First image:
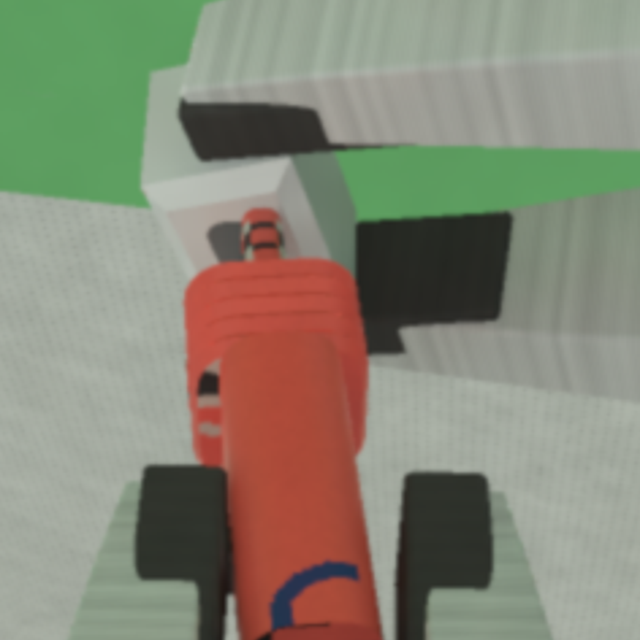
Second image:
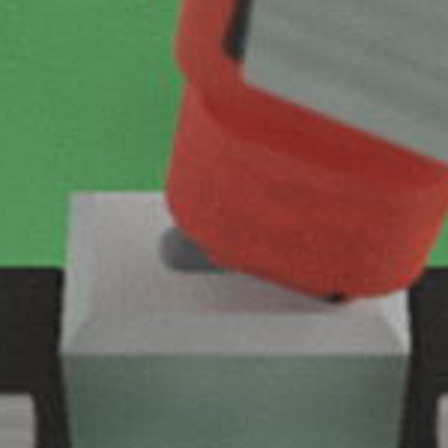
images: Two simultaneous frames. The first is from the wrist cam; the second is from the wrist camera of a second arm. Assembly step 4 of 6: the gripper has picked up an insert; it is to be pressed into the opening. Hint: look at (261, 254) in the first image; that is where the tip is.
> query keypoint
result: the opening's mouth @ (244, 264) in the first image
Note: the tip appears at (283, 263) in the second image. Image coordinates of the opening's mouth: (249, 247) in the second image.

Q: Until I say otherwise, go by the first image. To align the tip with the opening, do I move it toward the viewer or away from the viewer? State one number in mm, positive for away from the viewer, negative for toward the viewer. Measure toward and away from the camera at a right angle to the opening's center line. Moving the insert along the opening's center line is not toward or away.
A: +3

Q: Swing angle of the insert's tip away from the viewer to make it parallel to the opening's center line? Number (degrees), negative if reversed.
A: -10

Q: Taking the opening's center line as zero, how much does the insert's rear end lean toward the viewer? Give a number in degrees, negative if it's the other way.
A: +10

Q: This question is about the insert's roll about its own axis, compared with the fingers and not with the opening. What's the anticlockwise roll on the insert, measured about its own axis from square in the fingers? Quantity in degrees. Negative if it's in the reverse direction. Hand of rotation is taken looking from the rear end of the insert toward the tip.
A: +1

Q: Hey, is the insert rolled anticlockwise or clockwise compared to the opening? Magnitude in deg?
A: 17 deg clockwise

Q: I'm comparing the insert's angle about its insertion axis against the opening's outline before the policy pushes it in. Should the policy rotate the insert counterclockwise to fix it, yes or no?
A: Yes.

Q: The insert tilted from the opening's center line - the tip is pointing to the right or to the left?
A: Left
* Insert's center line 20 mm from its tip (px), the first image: (279, 407)
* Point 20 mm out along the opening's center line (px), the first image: (235, 441)
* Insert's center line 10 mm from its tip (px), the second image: (310, 179)
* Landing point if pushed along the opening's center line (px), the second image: (282, 275)
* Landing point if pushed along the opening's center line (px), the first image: (261, 245)

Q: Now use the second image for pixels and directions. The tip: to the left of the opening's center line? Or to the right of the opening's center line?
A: Right

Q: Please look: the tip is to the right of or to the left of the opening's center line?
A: Right

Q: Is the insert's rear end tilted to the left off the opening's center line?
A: No
